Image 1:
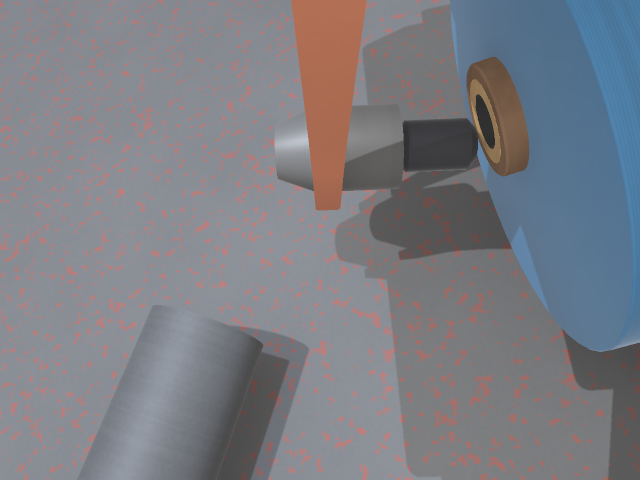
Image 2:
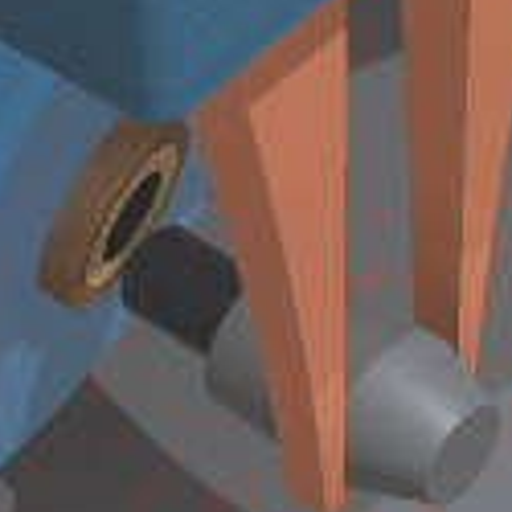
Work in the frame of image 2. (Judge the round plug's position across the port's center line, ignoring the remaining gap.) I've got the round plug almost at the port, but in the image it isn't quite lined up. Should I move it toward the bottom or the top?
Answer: top

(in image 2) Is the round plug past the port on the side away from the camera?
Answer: Yes

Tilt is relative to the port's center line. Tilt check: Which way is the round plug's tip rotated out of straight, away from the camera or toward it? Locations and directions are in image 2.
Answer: The tip is rotated 16° away from the camera.

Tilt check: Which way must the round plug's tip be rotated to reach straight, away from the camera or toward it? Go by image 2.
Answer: The tip must be rotated 16° toward the camera.
